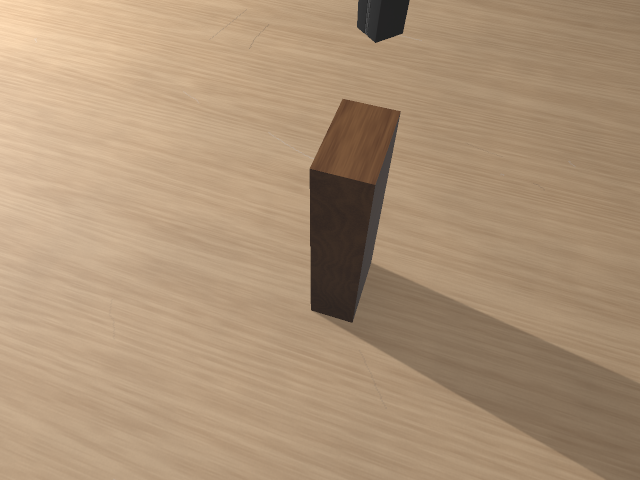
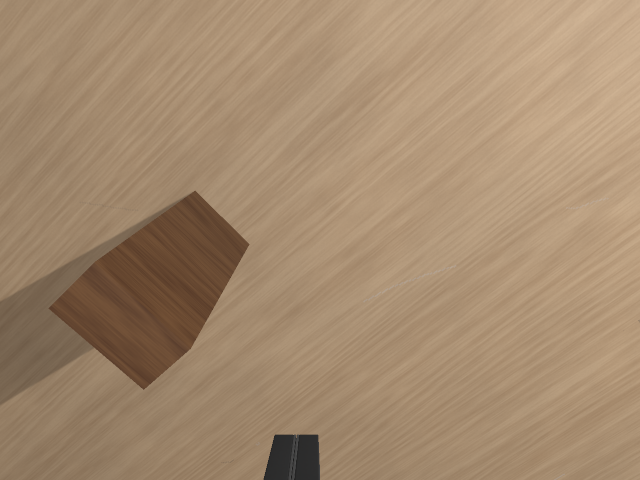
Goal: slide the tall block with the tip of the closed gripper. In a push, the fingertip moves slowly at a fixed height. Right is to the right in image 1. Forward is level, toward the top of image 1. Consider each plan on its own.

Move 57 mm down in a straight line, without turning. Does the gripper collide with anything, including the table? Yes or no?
No

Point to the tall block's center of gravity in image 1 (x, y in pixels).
[348, 227]

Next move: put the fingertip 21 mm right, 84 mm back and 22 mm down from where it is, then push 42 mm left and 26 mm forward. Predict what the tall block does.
It starts to tip over.

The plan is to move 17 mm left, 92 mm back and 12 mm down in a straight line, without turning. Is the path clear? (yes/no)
no
